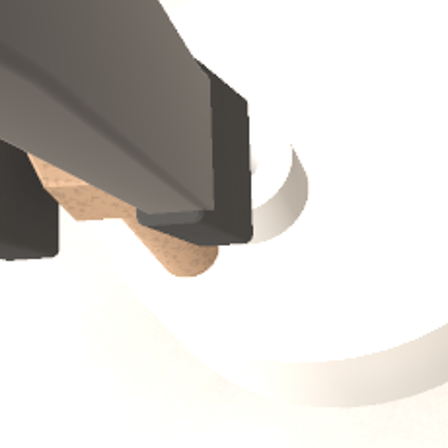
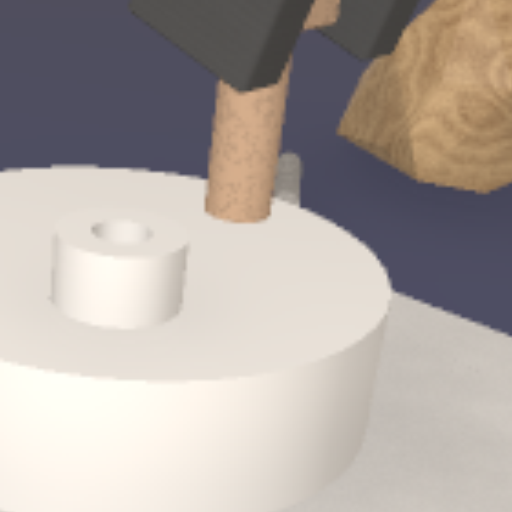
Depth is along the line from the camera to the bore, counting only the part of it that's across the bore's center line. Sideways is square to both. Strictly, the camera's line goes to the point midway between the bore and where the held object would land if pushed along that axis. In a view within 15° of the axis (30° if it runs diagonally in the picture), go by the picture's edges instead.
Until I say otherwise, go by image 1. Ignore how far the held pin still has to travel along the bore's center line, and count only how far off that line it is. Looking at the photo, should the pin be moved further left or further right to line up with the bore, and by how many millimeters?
Further right, 15.2 mm

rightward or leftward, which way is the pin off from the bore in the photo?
leftward

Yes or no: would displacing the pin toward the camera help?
No

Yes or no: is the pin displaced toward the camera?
Yes

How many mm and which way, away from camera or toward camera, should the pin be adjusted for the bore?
19.2 mm away from the camera.
